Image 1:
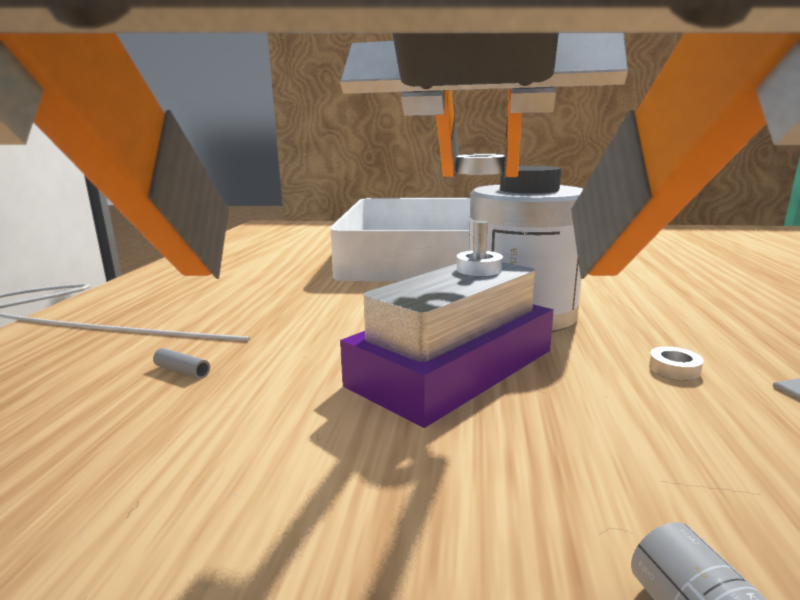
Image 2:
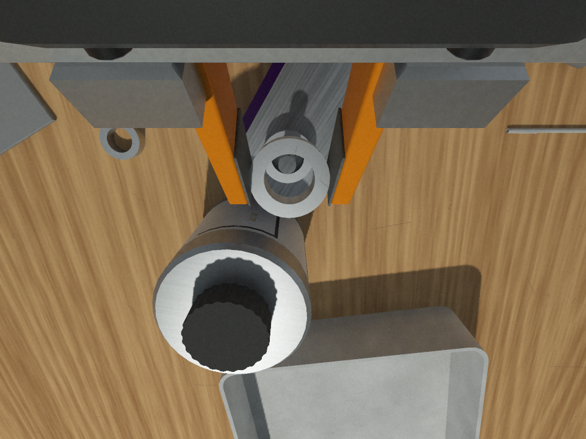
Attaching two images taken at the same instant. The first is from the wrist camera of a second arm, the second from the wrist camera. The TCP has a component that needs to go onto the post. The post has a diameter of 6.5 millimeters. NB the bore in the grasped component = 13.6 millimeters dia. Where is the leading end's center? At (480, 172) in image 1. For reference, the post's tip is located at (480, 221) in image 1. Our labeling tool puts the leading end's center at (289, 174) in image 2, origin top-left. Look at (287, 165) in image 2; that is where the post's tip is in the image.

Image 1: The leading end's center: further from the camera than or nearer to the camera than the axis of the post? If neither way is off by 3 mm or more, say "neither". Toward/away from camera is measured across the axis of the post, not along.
neither
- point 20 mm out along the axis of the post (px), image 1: (482, 177)
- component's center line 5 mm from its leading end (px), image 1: (480, 160)
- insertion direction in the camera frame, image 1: [0.01, 0.95, 0.32]
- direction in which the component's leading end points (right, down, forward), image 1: [0.02, 0.95, 0.32]
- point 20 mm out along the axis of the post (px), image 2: (286, 177)
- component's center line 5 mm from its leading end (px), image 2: (289, 178)
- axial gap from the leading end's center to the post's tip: 22.5 mm
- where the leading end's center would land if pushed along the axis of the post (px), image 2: (289, 160)
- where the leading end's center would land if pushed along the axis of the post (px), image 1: (478, 222)
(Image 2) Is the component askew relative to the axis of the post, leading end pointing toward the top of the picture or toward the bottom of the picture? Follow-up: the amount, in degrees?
0 degrees
